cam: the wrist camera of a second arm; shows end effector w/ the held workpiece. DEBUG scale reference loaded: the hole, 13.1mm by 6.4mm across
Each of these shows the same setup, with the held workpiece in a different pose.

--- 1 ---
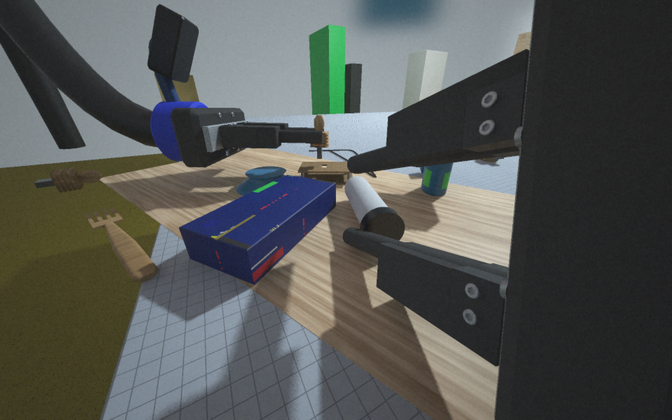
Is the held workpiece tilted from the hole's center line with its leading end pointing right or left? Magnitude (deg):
left, 1°
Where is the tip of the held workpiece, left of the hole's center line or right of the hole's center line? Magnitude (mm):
left, 5 mm
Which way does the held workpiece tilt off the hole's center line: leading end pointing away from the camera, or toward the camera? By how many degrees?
toward, 3°
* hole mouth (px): (324, 166)

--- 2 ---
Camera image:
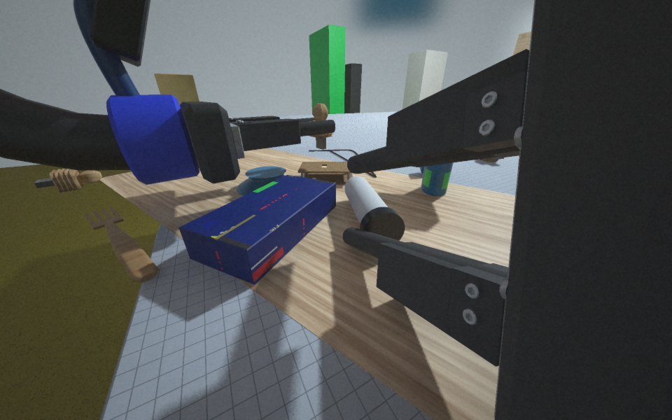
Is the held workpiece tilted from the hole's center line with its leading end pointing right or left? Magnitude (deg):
0°
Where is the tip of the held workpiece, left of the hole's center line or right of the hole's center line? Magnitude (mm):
left, 3 mm
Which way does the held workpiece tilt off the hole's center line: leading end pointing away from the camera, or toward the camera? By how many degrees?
0°
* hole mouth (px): (324, 166)

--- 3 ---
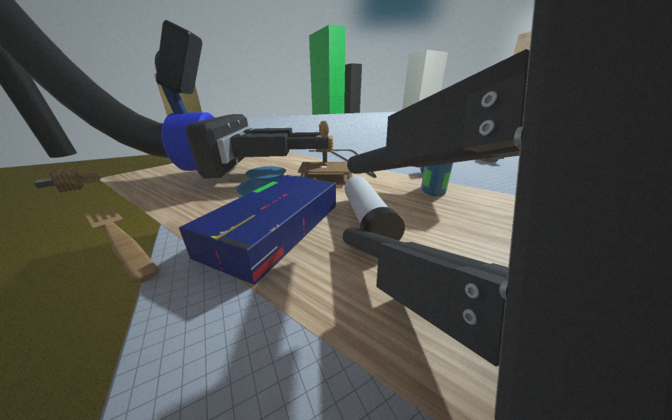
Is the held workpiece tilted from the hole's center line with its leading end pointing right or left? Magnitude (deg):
right, 1°
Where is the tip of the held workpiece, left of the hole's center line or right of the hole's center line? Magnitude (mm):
right, 1 mm
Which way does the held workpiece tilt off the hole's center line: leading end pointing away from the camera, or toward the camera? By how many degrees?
0°
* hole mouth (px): (324, 166)

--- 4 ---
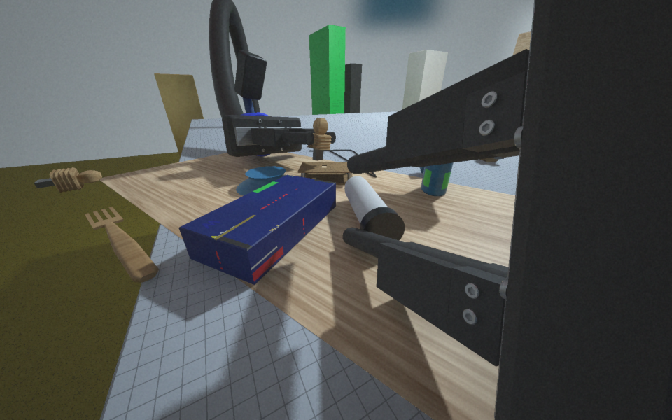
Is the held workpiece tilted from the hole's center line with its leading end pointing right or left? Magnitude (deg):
left, 7°
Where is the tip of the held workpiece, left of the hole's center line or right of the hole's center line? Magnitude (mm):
left, 8 mm
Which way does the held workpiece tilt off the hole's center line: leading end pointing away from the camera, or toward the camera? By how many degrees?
toward, 4°
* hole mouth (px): (324, 166)

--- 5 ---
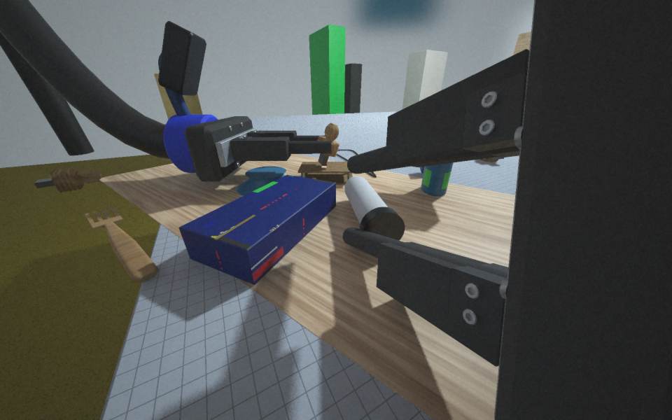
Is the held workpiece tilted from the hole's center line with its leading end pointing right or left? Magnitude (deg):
left, 18°
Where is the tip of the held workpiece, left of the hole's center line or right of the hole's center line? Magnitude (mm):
left, 3 mm
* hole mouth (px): (324, 166)

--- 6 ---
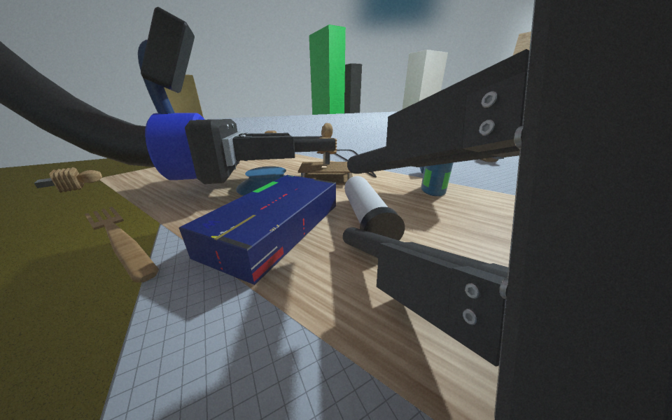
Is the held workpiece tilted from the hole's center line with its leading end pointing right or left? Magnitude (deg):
left, 2°
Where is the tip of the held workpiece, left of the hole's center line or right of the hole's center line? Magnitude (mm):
right, 3 mm
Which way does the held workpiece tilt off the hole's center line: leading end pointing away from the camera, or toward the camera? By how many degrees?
toward, 21°
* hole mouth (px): (324, 166)

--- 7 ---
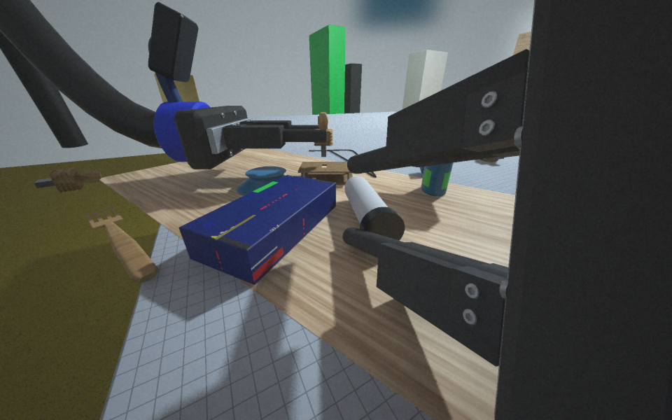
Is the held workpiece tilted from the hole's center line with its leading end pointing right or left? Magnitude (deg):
0°
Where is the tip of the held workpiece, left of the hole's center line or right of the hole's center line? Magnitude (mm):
0 mm
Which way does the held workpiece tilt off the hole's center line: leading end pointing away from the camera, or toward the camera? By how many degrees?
0°
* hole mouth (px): (324, 166)

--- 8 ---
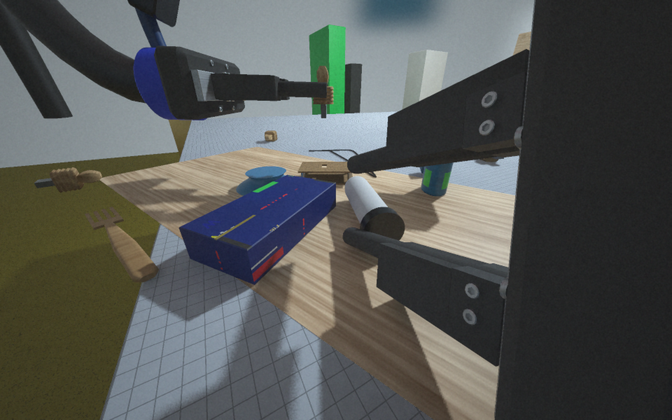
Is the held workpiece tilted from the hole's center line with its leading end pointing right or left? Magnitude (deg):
0°
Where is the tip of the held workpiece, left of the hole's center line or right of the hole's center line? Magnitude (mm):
right, 1 mm
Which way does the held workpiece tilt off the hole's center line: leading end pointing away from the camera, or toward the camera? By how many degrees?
away, 3°
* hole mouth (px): (324, 166)
